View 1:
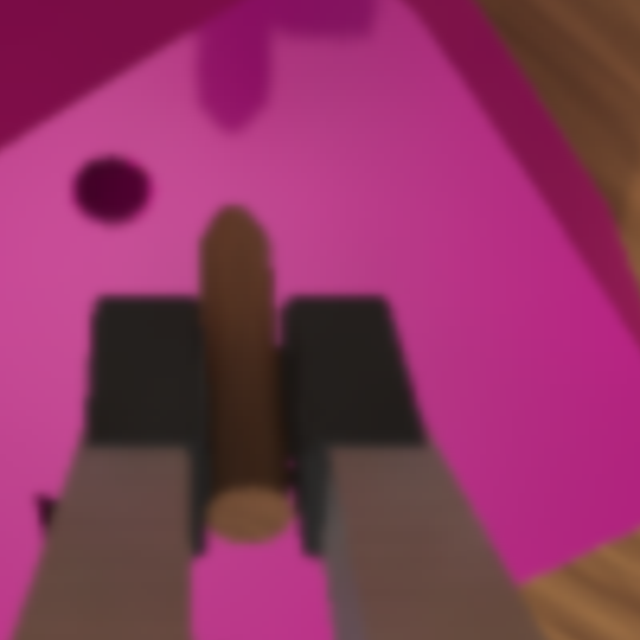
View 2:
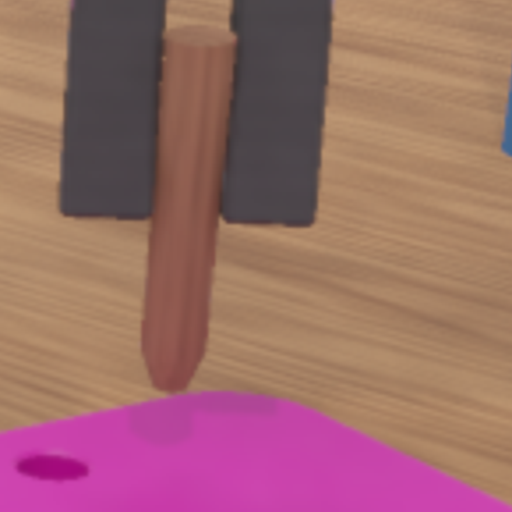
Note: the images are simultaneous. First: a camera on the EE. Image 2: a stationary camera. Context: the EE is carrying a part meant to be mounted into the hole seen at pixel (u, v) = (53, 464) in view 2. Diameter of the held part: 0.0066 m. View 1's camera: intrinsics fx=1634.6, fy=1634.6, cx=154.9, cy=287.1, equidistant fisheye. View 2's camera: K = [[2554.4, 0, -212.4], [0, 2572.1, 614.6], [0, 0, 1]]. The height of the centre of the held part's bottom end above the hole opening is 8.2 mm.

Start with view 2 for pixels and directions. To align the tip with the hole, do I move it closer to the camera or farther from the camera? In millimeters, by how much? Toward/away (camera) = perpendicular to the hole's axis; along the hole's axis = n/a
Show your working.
View 2: tip at (169, 384), hole at (53, 464)
View 1: tip at (233, 219), hole at (112, 191)
Let g be the gap along the axis, d the offset away from view 2's camera, and s the offset to the right in view 2
s ≈ 11.1 mm
In view 2 it looks 8.7 mm out along the axis: 0.93 g + 0.38 d - 0.01 s = 8.7
In view 1 it looks 2.1 mm out along the axis: 0.56 g - 0.83 d = 2.1
Solving: g = 8.2 mm, d = 3.0 mm
Final answer: closer, 3.0 mm

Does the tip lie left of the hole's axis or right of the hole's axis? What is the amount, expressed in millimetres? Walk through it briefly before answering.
Tip at (169, 384), hole at (53, 464)
Gap along the axis ≈ 8.2 mm
Pushed straight in, it lands at (163, 461)
Its miss has a component of 109.9 px right
Scale that way ≈ 9.89 px/mm
Offset = 109.9 / 9.89 = 11.1 mm
Final answer: right, 11.1 mm

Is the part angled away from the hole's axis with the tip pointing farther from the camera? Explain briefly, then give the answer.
If it were straight, the part would be seen about 70° from end-on
It's seen about 66° from end-on
Its back end leans 70 - 66 = 4° closer to the camera, so its tip points farther from the camera
Final answer: yes
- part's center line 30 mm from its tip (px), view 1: (246, 461)
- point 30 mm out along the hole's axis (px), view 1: (104, 397)
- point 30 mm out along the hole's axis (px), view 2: (71, 175)
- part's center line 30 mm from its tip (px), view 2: (195, 94)
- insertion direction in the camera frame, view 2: [-0.01, 0.90, 0.43]
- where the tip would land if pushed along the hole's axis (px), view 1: (229, 169)
